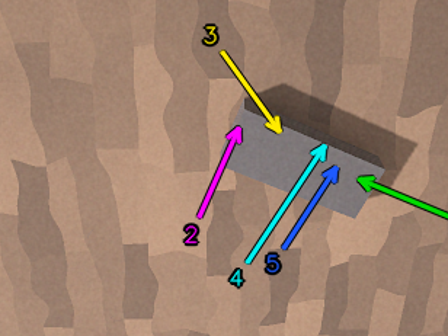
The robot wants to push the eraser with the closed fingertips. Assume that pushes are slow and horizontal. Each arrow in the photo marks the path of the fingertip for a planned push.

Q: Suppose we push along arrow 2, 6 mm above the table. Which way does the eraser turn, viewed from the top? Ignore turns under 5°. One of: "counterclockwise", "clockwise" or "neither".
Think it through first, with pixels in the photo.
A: The push goes from (199, 216) to (238, 128).
In the photo, it goes mostly up.
The center of mass is at (301, 160).
The push's line passes left of the center of mass.
Pushing up, left of the center of mass, turns it clockwise.
Answer: clockwise
